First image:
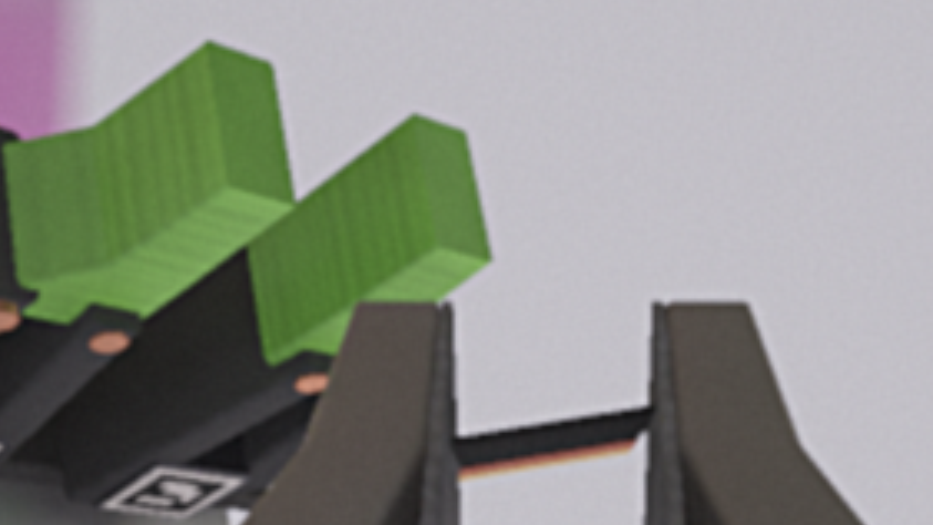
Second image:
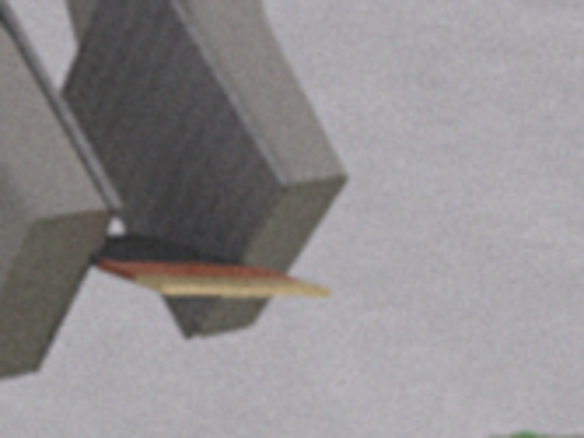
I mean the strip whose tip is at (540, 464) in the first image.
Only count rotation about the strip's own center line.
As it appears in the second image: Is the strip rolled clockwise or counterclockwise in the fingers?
Clockwise
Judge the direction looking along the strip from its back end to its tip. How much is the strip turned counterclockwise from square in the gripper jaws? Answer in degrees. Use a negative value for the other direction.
10
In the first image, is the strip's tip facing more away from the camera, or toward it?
Away
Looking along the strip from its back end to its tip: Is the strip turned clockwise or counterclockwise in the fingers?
Counterclockwise
